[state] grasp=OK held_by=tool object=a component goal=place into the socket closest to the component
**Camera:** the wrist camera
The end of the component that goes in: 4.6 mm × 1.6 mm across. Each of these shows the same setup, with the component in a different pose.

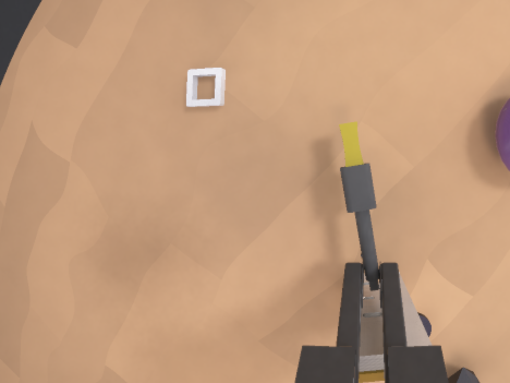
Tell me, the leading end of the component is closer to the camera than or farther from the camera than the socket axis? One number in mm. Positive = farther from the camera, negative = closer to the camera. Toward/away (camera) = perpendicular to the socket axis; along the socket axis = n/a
-1.1
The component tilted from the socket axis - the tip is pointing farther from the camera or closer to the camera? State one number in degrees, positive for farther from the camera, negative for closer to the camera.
-5
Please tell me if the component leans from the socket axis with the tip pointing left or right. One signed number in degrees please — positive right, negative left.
7
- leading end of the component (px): (375, 289)
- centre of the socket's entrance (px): (368, 297)

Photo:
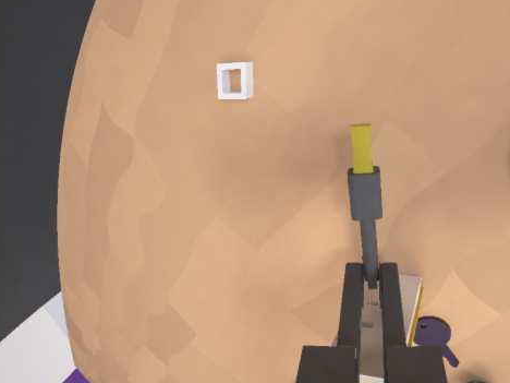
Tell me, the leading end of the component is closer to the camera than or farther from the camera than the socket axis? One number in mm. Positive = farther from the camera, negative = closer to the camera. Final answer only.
3.1
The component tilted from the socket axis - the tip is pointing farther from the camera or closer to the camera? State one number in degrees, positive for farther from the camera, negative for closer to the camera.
-1
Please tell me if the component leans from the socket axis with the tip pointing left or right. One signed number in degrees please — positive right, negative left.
2
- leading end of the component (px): (372, 288)
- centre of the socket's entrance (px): (373, 303)

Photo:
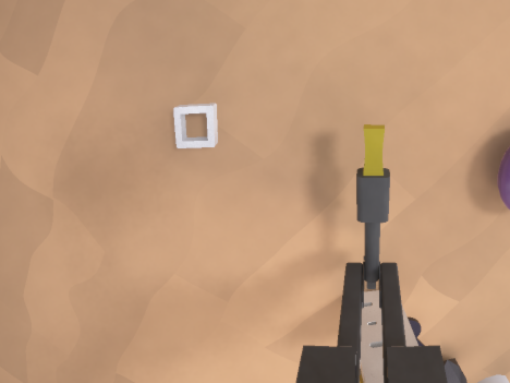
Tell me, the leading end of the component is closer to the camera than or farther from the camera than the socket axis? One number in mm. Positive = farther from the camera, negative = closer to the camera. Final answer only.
-2.3
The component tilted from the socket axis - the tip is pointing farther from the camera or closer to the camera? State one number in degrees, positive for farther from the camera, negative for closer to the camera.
0
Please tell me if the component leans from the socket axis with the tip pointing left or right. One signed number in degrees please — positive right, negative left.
0
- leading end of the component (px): (371, 288)
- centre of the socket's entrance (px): (372, 323)

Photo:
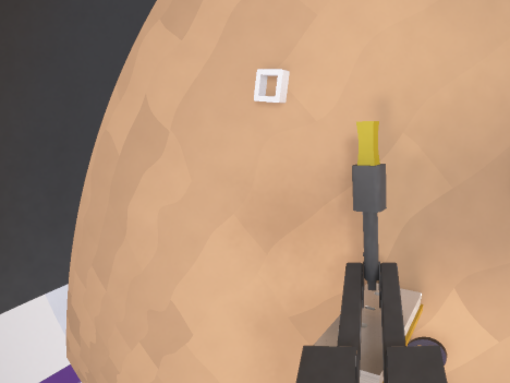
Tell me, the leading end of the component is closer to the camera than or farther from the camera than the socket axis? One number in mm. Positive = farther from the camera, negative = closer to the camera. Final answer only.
1.3
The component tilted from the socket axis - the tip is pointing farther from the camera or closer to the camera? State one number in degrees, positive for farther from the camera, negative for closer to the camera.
-2
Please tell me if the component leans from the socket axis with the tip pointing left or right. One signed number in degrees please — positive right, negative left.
5
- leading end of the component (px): (372, 289)
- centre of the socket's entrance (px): (370, 308)

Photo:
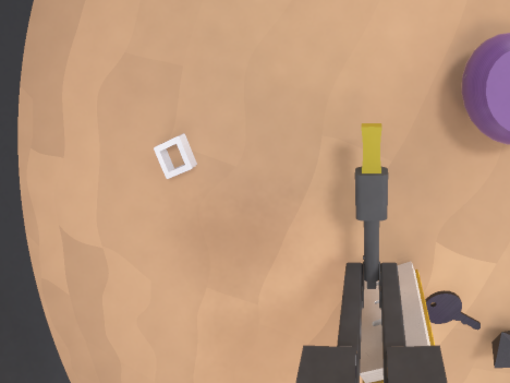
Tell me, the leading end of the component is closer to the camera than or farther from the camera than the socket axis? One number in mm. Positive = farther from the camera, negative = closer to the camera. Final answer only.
-2.9
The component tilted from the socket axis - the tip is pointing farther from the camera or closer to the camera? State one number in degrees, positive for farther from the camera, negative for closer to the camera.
6
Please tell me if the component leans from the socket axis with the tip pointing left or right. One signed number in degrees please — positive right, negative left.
-20
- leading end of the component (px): (371, 288)
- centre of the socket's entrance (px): (379, 301)

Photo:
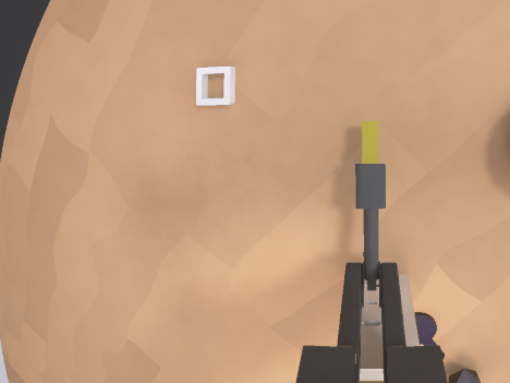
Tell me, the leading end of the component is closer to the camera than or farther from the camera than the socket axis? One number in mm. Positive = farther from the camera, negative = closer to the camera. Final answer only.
-2.2
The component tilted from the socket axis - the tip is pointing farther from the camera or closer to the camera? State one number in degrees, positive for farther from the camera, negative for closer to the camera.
-14
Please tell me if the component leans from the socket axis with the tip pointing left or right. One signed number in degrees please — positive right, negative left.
0
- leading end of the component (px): (371, 290)
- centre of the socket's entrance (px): (372, 302)

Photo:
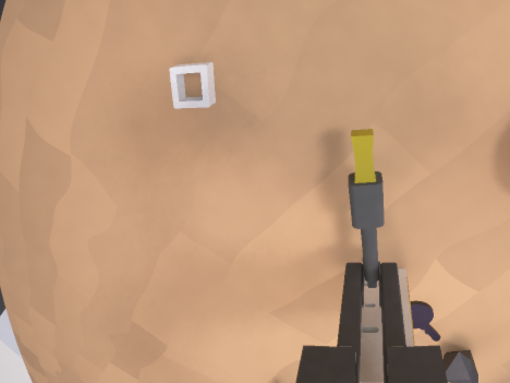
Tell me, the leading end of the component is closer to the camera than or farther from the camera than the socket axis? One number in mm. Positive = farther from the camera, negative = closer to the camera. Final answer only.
3.8
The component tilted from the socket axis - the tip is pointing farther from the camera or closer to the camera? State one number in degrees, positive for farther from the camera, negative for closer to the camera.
0
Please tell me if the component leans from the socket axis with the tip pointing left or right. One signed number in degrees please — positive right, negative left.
3
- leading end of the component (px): (372, 286)
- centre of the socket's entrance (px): (369, 305)

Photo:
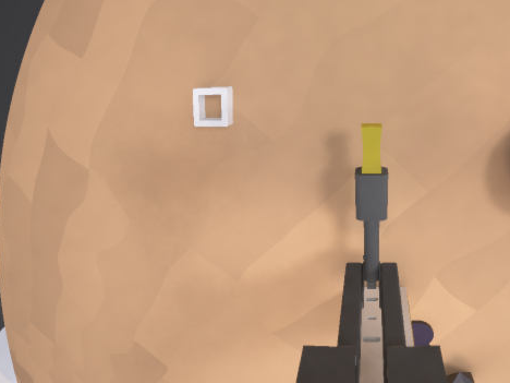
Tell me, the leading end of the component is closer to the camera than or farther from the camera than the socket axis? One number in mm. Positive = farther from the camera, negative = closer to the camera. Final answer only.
0.0
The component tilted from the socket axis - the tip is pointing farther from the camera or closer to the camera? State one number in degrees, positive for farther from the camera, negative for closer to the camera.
0
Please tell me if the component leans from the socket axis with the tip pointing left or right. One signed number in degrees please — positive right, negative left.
0
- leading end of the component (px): (371, 288)
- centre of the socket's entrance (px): (371, 318)
